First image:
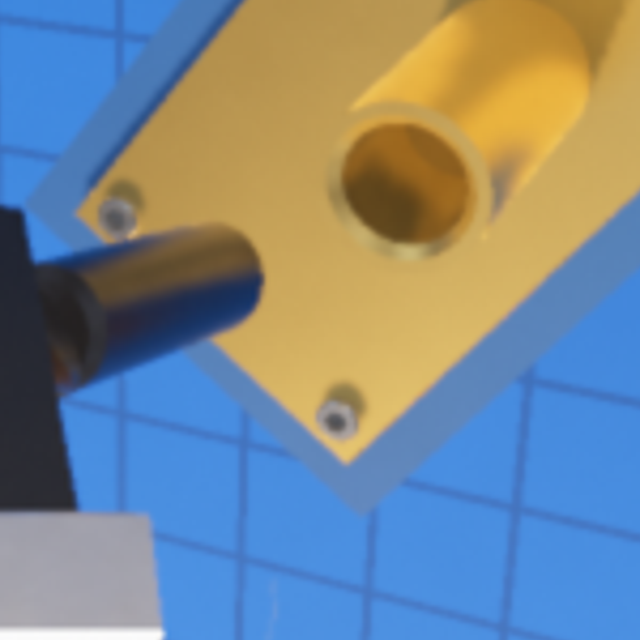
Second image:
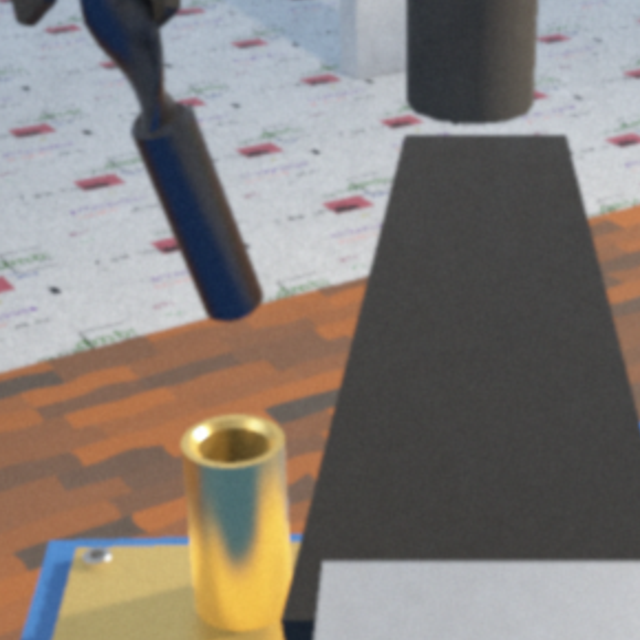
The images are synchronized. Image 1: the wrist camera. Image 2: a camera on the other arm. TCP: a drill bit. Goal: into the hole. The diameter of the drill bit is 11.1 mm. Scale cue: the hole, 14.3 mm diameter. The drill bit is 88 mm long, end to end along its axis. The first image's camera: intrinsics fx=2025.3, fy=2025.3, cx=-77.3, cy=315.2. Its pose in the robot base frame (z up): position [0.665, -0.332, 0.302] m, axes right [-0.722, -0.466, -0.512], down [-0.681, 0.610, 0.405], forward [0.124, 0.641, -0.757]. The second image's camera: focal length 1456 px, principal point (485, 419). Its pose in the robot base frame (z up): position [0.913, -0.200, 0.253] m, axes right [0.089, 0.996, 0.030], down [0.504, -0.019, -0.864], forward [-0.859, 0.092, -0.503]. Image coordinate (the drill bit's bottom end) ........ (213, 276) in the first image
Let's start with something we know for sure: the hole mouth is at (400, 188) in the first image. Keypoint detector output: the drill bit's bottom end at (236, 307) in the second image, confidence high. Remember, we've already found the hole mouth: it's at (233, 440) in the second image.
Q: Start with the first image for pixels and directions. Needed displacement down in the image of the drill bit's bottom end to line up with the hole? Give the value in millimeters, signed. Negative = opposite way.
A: 1.6
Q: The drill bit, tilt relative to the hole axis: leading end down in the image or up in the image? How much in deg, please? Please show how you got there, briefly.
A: Leading end at (213, 276)
30 mm back along its center line: (87, 316)
If it were straight, that would be at (73, 411)
The difference has a component of 89.7 px up in the image
At about 10.18 px/mm, that's 89.7 / 10.18 = 8.8 mm
Its tail end leans asin(8.8 / 30) = 17° that way, so its leading end points down in the image
Answer: down, 17°
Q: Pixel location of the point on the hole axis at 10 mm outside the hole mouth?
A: (368, 222)
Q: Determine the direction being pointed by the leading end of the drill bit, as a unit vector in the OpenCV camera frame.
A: [0.48, -0.13, 0.87]
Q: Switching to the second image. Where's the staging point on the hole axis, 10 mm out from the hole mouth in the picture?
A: (230, 396)
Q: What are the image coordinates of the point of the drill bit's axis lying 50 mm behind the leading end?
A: (137, 59)
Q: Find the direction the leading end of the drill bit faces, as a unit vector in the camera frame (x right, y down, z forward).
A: [0.21, 0.75, 0.63]
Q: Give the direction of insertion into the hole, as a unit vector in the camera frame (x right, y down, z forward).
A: [-0.03, 0.86, 0.50]
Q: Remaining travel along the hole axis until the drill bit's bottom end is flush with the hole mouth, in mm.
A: 32.7 mm
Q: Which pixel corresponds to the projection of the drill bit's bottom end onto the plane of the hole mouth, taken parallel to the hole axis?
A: (245, 460)
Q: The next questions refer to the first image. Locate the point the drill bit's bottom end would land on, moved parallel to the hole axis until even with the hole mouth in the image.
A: (333, 159)
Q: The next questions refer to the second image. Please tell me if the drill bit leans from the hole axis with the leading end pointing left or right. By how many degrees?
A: right, 15°
